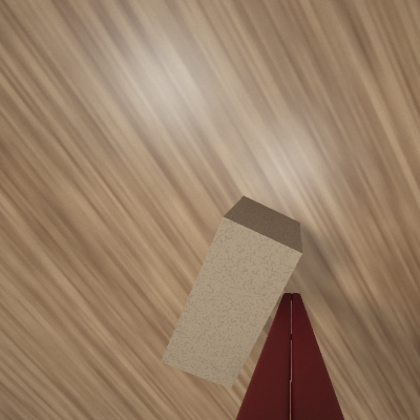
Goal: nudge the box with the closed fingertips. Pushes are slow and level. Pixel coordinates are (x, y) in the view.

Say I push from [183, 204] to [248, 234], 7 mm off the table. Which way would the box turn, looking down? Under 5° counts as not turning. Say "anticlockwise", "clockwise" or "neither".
clockwise
